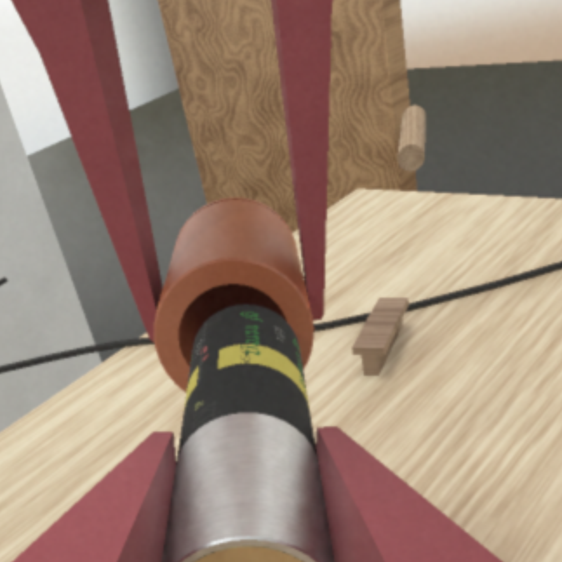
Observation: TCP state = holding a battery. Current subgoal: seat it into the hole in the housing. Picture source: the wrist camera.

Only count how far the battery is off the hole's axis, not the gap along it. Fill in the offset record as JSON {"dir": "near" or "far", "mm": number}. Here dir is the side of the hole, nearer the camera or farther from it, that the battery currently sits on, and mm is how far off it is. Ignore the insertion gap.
{"dir": "far", "mm": 1.1}
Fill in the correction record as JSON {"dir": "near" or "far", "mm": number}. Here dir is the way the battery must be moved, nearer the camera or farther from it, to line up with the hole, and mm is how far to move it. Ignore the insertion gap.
{"dir": "near", "mm": 1.1}
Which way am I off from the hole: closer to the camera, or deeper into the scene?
Deeper into the scene.
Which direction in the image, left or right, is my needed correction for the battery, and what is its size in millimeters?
Left, 2.2 mm
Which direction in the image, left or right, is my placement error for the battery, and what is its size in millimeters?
Right, 2.2 mm
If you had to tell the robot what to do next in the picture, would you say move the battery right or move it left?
I'd say move it left.
